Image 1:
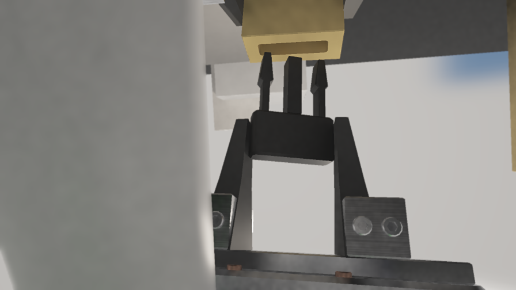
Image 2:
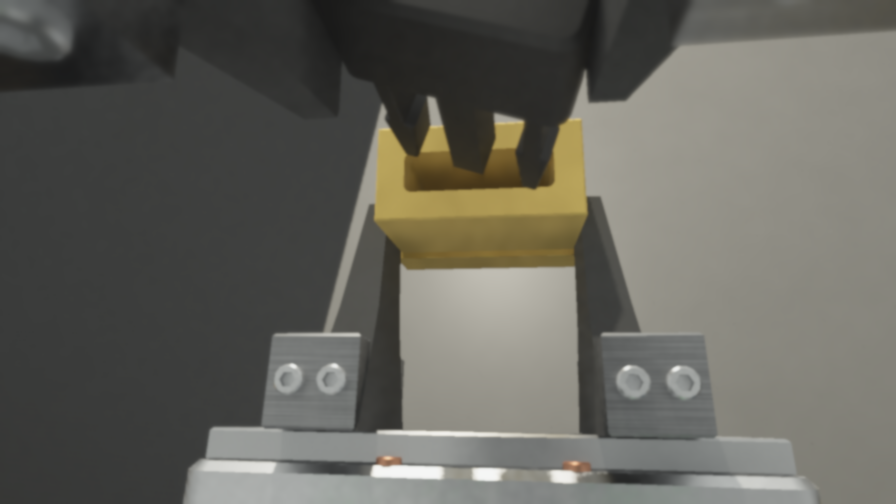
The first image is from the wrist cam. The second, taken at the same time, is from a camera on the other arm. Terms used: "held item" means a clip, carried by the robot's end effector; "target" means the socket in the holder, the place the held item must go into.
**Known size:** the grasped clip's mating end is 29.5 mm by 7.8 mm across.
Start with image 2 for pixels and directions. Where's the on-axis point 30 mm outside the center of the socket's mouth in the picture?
(463, 89)
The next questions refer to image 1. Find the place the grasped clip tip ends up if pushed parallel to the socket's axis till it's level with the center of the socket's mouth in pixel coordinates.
(293, 49)
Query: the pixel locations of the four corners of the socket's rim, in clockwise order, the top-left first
(257, 44), (328, 40), (327, 52), (260, 55)
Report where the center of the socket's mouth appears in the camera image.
(292, 48)
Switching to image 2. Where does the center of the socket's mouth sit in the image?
(477, 169)
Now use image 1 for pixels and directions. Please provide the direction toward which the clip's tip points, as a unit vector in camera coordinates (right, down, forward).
[0.05, -0.96, 0.28]
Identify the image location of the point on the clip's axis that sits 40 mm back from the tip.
(291, 149)
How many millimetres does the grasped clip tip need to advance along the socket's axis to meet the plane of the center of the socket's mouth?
6 mm
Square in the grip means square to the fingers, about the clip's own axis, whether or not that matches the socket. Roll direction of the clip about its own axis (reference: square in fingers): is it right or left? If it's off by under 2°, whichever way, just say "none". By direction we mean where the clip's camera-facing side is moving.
right
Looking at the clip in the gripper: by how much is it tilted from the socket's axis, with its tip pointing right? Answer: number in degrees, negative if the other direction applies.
0.1
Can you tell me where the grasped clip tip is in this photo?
(292, 60)
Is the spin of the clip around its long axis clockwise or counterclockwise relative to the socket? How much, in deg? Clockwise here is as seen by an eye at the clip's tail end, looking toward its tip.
clockwise, 18.9°
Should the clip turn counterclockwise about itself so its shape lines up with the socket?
yes
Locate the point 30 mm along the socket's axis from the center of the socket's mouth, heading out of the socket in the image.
(291, 111)
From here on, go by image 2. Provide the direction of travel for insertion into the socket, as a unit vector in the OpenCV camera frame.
[0.13, 0.24, 0.96]
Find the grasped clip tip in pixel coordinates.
(475, 153)
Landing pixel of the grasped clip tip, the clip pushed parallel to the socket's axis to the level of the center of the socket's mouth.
(477, 165)
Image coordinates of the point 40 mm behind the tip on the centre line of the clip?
(450, 6)
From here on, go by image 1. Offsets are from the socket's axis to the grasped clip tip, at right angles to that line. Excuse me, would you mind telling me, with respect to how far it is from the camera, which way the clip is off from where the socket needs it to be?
Too far from the camera
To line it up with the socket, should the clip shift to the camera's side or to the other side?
the camera's side
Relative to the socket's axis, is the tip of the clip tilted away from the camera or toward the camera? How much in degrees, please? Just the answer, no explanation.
toward, 1.3°
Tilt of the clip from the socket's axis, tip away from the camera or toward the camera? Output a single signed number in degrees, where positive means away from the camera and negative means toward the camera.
-1.3
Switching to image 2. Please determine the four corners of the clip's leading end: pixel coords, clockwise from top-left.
(417, 119), (548, 153), (536, 190), (404, 153)
